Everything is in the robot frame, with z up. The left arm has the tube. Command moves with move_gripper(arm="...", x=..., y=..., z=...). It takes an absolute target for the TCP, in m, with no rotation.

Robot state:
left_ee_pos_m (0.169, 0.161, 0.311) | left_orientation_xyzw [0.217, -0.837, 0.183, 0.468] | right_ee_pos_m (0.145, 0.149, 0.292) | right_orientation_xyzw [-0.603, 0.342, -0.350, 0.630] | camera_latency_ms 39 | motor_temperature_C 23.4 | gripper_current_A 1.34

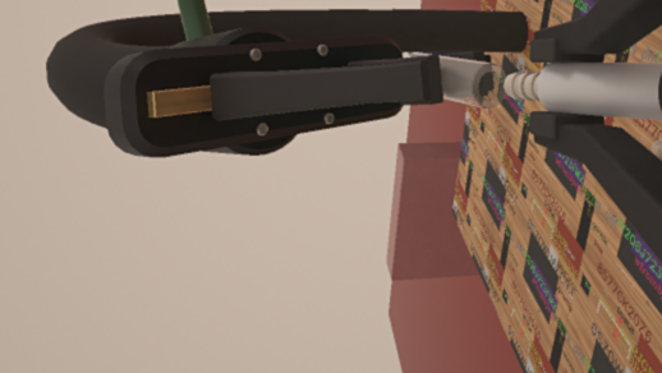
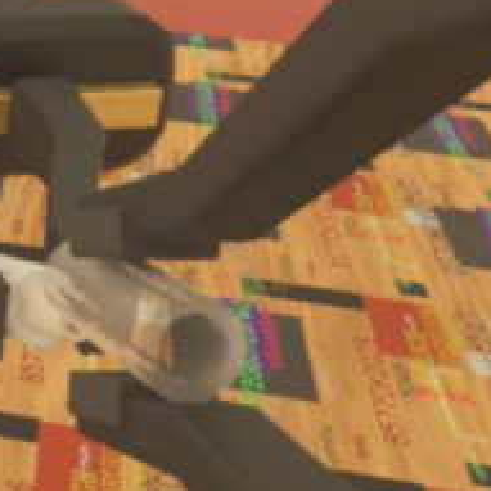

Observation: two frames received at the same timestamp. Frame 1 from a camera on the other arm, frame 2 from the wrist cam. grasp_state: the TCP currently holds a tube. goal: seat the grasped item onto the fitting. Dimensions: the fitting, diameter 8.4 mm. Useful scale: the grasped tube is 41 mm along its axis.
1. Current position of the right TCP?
(0.145, 0.149, 0.292)
